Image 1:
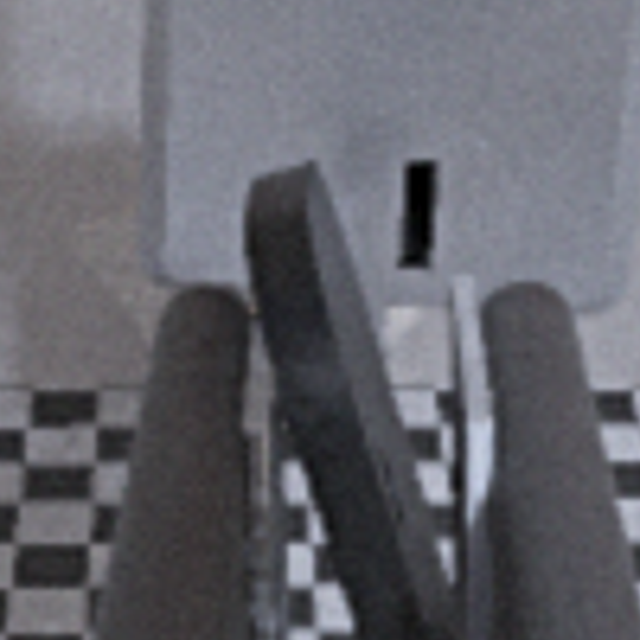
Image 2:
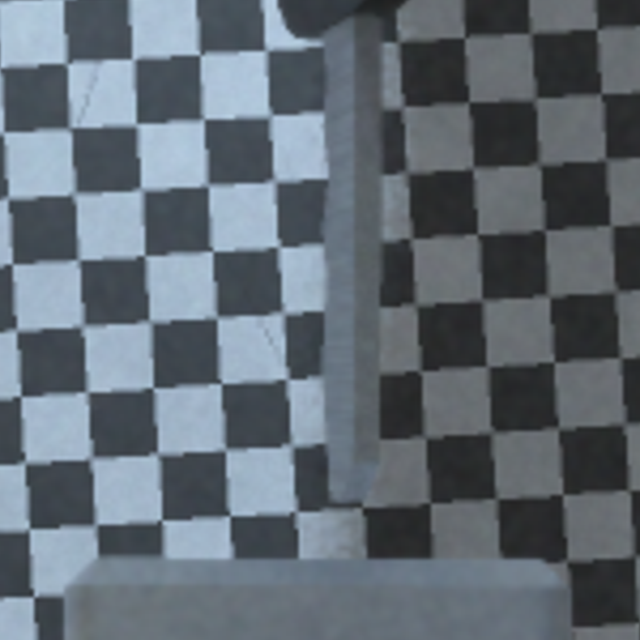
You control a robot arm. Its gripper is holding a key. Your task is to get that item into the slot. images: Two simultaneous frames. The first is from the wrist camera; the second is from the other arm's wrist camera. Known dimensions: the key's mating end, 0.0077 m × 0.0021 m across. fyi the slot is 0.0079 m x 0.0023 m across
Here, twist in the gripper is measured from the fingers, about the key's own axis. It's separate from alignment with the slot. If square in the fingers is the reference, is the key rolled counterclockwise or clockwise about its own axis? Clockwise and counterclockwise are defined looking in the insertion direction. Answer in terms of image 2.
Counterclockwise
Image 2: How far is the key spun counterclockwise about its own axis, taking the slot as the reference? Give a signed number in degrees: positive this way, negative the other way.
20
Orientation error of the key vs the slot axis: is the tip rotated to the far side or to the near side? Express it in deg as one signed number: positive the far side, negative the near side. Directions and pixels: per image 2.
12
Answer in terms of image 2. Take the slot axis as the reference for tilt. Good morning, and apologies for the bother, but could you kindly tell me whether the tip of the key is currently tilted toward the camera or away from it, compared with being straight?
Away
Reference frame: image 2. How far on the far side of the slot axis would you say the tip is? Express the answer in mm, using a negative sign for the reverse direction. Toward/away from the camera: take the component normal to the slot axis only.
-0.4
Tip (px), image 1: (358,245)
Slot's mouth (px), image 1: (418,215)
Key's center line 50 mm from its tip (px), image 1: (359,474)
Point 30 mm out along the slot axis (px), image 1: (421,427)
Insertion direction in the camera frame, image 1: [0.00, -0.44, 0.90]
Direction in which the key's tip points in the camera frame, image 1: [-0.02, -0.25, 0.97]
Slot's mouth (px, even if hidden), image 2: (295,583)
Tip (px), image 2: (348,501)
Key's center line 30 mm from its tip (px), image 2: (349,67)
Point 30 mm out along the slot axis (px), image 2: (297,177)
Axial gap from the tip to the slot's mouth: 6.1 mm
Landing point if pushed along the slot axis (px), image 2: (347,583)
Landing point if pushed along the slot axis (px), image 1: (360,208)
